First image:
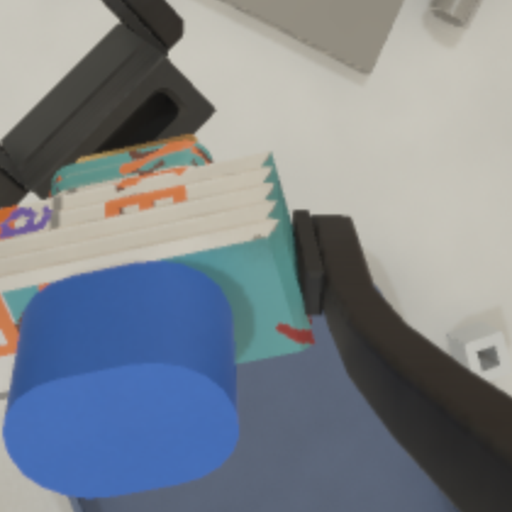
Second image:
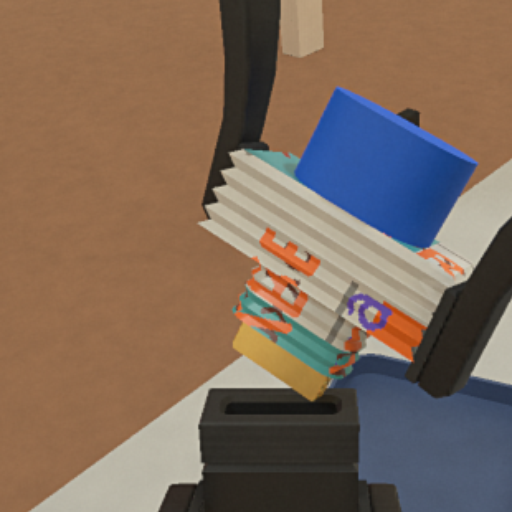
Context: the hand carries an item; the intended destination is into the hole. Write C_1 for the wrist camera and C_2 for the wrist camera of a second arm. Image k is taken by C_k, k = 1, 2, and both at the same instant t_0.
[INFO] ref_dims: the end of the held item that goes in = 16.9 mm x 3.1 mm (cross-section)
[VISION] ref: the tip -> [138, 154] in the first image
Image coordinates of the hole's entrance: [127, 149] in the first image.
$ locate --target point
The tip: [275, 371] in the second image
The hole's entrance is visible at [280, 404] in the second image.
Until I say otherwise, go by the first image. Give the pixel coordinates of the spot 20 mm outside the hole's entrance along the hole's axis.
[175, 200]
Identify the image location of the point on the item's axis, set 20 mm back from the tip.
[131, 260]
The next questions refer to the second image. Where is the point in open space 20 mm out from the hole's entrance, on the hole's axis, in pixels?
[278, 293]
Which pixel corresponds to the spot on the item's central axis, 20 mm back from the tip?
[331, 267]
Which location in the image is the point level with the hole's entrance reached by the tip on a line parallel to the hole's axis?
[276, 409]
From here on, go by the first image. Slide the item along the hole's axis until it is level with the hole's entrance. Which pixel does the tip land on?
[122, 138]
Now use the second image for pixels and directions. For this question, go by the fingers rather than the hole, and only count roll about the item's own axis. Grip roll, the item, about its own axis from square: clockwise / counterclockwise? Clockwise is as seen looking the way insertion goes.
Counterclockwise
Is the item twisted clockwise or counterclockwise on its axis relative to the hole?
Clockwise
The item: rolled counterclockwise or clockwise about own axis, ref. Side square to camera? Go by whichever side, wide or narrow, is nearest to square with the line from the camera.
Clockwise
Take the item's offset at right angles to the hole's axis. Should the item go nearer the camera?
No
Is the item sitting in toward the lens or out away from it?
in
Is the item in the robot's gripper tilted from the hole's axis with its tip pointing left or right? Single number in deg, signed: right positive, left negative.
-27
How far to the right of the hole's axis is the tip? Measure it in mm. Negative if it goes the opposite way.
-1
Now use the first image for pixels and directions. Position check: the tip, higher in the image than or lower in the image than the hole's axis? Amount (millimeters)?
2 mm higher
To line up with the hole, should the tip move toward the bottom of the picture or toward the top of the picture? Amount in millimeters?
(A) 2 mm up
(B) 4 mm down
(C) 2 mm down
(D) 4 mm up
C
